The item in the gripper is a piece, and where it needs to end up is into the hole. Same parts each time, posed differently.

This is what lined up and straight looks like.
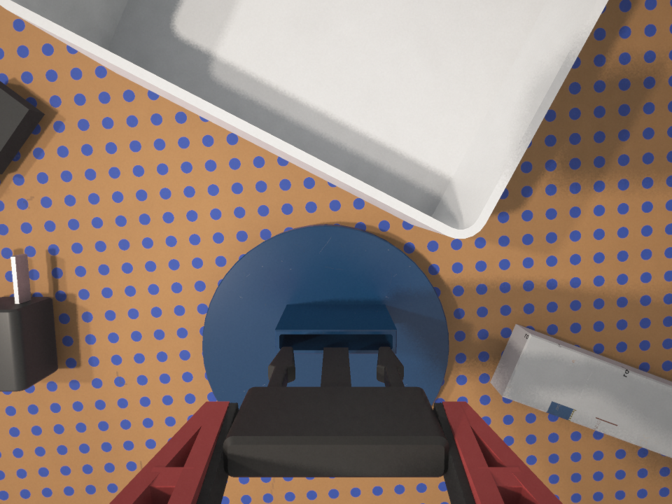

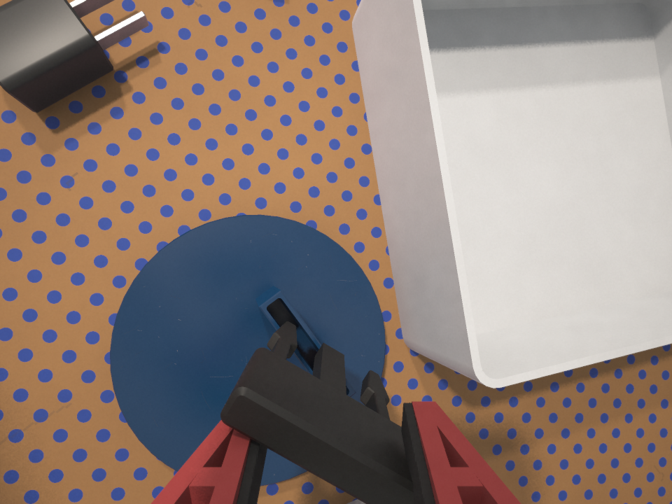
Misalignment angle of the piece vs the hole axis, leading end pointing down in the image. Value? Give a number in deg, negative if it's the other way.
-9

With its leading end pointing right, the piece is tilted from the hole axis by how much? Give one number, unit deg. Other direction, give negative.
12

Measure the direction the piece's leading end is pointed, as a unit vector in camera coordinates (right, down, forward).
[0.00, -0.12, 0.99]

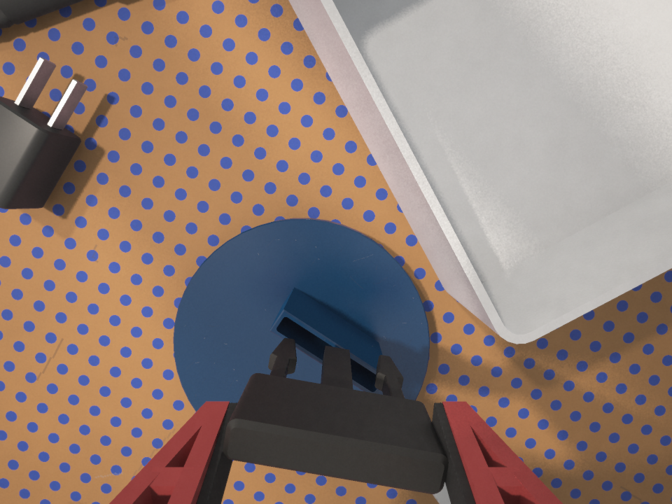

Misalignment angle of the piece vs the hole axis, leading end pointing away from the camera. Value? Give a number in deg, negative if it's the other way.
0

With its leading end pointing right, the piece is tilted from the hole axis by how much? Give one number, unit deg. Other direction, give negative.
0

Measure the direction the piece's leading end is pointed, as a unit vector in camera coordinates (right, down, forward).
[0.00, -0.12, 0.99]

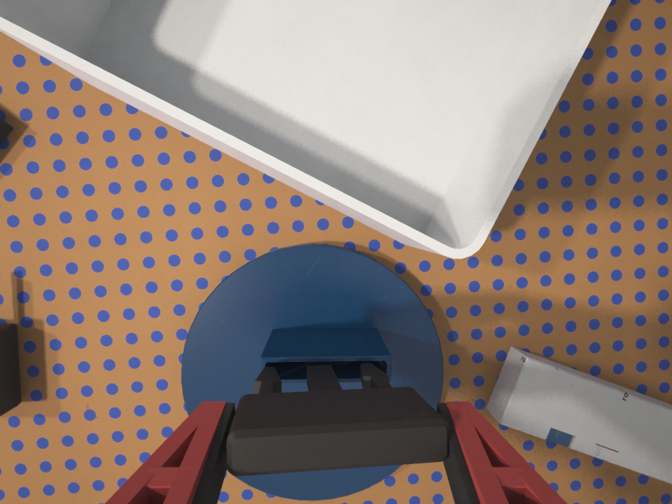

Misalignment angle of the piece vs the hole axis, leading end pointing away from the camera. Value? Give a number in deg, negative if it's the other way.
6

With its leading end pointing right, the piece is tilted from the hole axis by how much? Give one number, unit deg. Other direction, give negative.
-5

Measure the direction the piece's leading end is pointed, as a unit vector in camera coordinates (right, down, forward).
[-0.12, 0.02, 0.99]

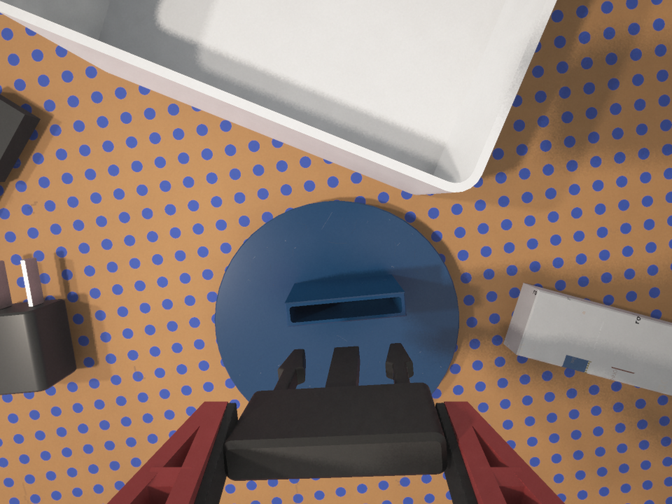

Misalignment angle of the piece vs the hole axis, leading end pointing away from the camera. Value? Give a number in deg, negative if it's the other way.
0

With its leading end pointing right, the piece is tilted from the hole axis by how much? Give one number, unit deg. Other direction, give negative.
5

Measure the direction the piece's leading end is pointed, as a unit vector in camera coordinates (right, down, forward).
[0.08, -0.13, 0.99]

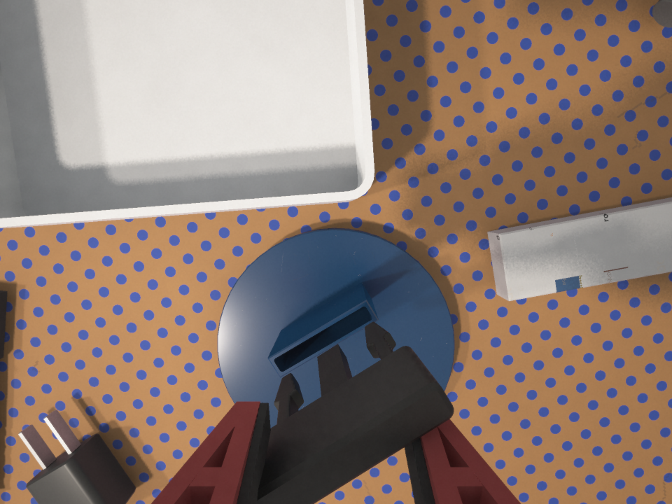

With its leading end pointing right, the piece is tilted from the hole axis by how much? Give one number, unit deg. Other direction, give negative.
-5

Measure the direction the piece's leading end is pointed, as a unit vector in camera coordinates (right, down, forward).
[-0.08, -0.11, 0.99]

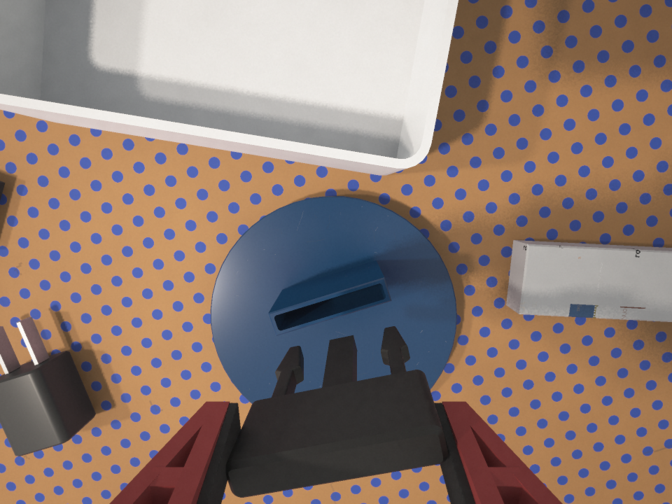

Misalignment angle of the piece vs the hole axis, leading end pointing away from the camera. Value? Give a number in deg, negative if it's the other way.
-4

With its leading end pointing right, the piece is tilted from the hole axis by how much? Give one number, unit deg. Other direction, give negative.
2

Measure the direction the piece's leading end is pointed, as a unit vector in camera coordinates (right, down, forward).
[0.05, -0.21, 0.98]

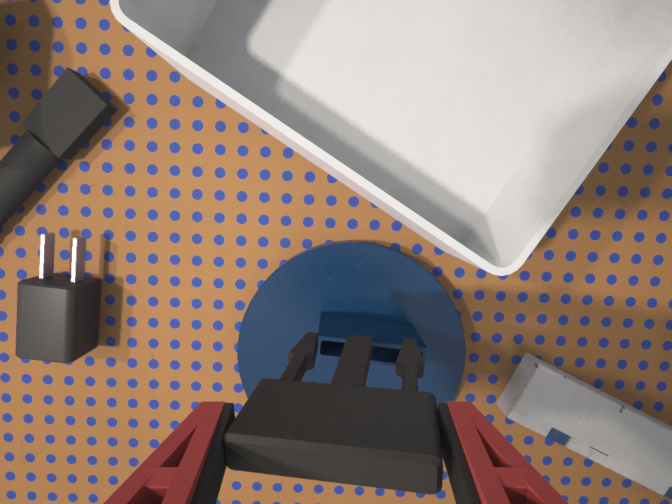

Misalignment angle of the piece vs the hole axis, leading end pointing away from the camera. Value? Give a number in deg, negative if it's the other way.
-4

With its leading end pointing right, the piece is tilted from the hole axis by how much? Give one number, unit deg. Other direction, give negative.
11

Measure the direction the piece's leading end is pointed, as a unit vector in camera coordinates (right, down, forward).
[0.17, -0.22, 0.96]
